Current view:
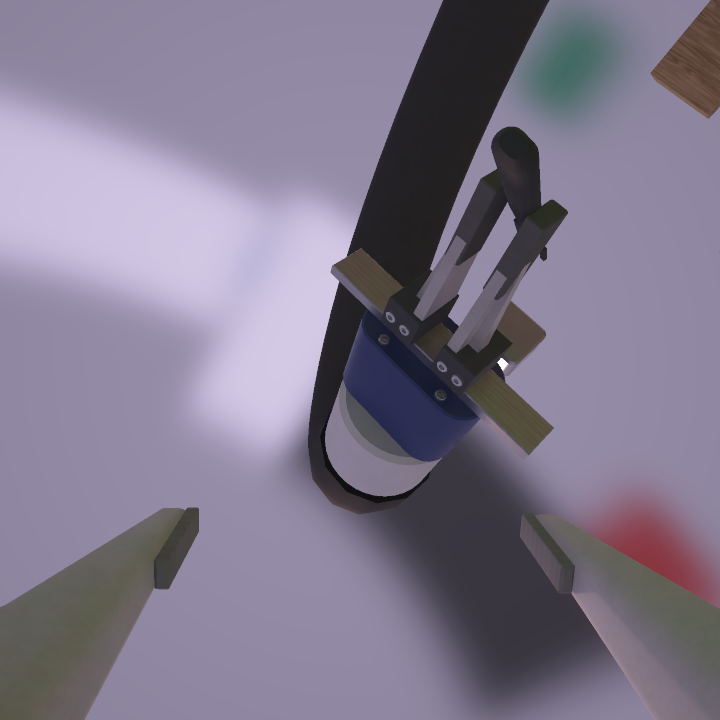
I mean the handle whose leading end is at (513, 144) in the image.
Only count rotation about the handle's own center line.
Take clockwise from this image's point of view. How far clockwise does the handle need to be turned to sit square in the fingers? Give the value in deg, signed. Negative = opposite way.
-6.5
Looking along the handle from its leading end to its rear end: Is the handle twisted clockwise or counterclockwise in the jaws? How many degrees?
Clockwise, 6.5°
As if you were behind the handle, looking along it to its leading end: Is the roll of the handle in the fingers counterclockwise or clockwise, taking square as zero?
Counterclockwise
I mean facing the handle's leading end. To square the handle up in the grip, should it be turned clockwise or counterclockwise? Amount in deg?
Counterclockwise, 6.5°
